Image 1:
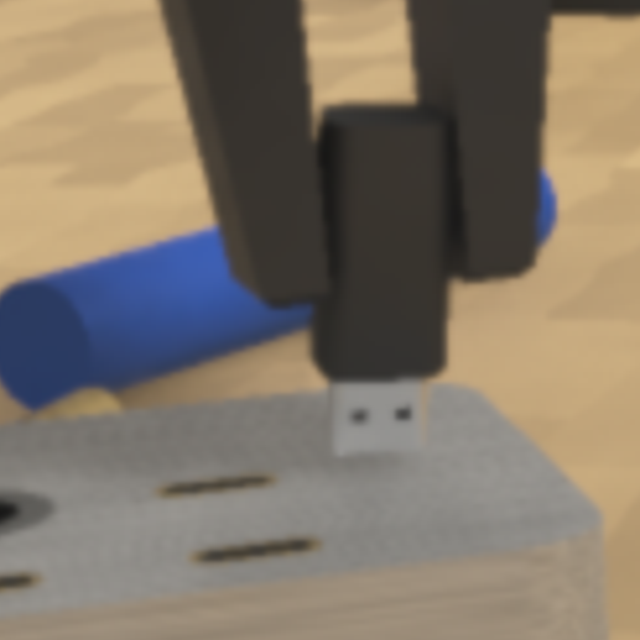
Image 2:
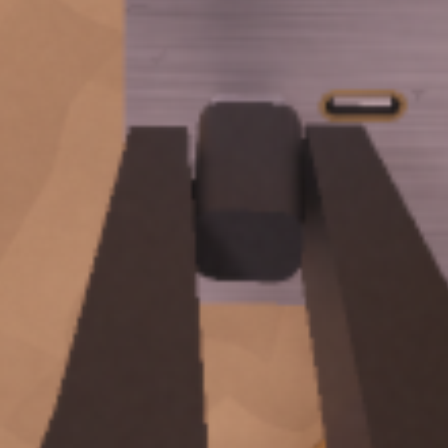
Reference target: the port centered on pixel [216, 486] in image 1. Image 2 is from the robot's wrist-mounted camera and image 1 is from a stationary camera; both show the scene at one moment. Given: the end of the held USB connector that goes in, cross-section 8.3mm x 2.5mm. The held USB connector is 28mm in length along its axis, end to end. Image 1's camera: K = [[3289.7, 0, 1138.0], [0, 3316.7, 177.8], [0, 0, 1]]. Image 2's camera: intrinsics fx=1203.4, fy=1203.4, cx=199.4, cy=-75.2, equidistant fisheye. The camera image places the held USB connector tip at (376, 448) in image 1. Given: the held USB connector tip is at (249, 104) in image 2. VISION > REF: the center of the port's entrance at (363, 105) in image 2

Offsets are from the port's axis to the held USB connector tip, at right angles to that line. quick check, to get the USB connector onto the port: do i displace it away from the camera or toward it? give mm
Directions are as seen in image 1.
toward the camera, 1 mm
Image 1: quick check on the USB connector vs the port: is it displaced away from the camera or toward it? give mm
away from the camera, 1 mm
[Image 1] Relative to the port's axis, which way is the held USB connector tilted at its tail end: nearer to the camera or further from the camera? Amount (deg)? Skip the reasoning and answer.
5 degrees nearer
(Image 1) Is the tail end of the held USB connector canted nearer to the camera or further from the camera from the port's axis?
nearer
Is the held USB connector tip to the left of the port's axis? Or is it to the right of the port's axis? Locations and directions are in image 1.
right
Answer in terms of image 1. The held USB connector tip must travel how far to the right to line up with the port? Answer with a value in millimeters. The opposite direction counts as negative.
-13
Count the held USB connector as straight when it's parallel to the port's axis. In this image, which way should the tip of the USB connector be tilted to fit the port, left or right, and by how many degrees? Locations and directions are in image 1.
Right, 4 degrees
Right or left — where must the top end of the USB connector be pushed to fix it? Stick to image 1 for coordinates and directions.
It must be pushed to the left.
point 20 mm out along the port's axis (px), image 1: (200, 244)
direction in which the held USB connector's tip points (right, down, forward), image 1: [-0.08, 0.97, 0.24]
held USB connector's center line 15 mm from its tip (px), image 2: (248, 172)
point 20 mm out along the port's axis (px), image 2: (388, 214)
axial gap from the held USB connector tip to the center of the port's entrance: 2 mm
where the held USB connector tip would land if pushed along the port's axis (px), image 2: (248, 95)
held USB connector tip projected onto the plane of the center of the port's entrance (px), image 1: (377, 470)
